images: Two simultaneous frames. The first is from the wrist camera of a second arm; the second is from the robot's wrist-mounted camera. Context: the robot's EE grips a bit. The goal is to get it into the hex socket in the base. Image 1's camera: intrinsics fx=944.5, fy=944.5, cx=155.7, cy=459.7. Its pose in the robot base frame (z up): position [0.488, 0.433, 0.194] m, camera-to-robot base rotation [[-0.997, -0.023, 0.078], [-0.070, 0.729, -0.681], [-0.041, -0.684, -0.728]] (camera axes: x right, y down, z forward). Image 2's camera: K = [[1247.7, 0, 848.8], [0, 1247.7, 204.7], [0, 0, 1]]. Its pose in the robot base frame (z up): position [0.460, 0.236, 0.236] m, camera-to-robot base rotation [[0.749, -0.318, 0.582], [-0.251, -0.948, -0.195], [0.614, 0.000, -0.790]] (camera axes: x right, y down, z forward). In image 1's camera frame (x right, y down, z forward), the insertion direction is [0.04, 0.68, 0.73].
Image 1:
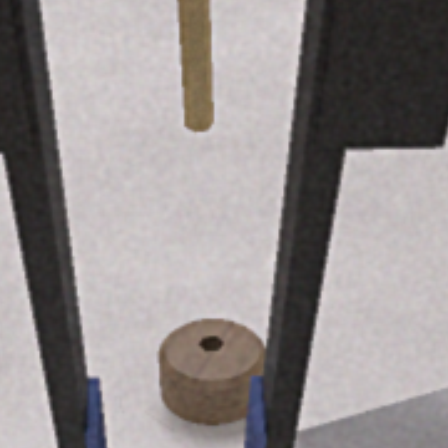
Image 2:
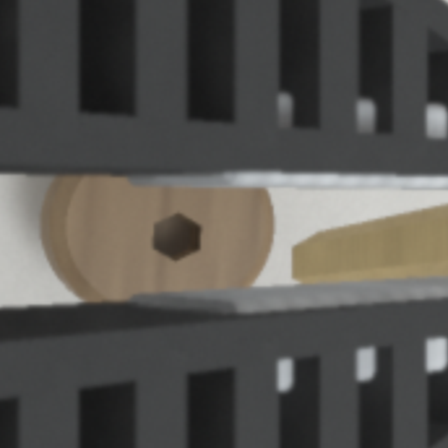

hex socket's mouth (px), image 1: (211, 343)
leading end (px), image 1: (199, 125)
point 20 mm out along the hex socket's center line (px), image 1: (211, 287)
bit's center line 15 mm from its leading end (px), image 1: (196, 67)
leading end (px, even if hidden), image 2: (318, 262)
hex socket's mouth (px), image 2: (177, 237)
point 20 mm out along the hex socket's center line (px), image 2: (203, 239)
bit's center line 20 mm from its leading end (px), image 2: (372, 254)
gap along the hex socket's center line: 66.2 mm
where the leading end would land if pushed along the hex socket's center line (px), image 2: (203, 247)
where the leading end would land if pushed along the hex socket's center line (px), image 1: (201, 337)

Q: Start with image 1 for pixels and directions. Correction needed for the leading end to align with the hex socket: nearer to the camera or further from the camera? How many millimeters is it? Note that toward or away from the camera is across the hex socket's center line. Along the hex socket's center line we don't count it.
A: 2.9 mm nearer

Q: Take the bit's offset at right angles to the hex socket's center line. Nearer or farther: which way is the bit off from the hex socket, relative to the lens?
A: Farther

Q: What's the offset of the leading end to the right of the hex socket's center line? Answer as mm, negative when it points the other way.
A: -2.9

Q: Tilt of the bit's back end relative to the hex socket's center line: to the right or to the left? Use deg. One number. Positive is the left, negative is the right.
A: 2

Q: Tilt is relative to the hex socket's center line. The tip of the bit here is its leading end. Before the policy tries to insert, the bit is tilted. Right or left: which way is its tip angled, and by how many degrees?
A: Right, 2 degrees

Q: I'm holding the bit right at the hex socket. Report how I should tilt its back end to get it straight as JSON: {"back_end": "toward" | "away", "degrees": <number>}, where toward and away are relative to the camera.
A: {"back_end": "away", "degrees": 4}
